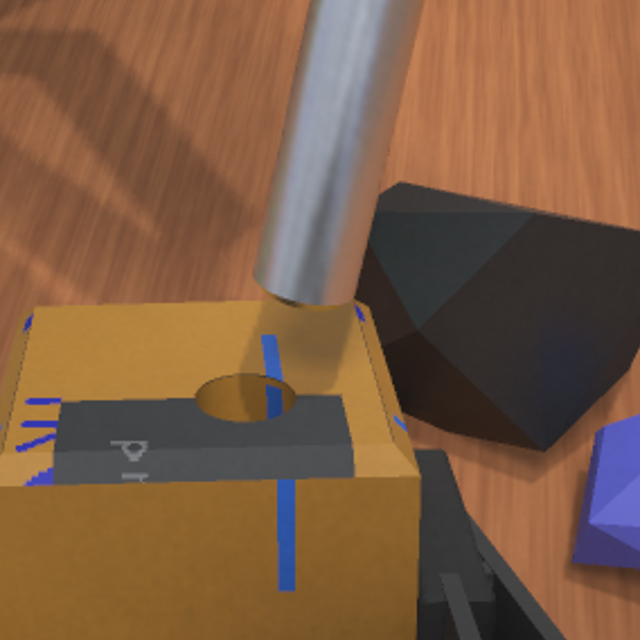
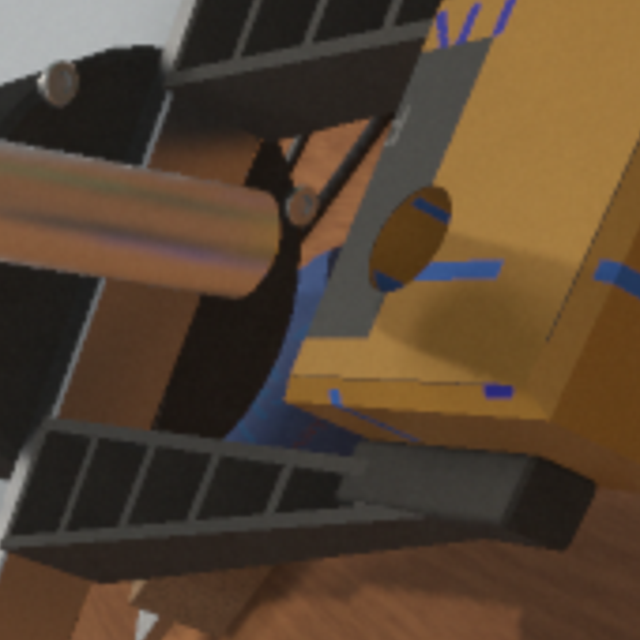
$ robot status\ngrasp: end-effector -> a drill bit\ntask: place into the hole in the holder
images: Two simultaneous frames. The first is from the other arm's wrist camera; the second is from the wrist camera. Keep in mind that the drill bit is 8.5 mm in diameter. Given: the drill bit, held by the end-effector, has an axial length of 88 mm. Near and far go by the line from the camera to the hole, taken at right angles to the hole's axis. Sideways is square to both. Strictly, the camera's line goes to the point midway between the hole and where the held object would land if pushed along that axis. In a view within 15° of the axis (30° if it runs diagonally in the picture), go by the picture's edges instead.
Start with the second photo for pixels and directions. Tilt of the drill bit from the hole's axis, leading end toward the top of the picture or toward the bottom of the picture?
Up
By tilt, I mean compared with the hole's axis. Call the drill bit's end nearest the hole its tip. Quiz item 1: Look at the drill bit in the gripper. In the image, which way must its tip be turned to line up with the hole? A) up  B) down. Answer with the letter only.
B
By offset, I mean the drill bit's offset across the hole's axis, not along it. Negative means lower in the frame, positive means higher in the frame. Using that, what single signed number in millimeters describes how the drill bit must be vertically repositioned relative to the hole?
+5.6 mm
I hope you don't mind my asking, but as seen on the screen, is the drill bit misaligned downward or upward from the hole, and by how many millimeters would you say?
Downward, 5.6 mm
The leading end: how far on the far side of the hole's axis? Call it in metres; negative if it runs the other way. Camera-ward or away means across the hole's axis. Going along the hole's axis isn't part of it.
0.0031
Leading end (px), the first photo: (301, 292)
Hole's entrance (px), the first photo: (245, 397)
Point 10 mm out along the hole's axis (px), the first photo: (243, 291)
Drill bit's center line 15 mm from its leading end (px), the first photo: (340, 118)
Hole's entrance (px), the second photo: (408, 239)
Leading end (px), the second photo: (254, 246)
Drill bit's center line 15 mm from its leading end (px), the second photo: (109, 221)
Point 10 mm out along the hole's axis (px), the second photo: (324, 195)
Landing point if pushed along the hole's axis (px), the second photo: (351, 294)
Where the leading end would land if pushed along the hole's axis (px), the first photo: (301, 421)
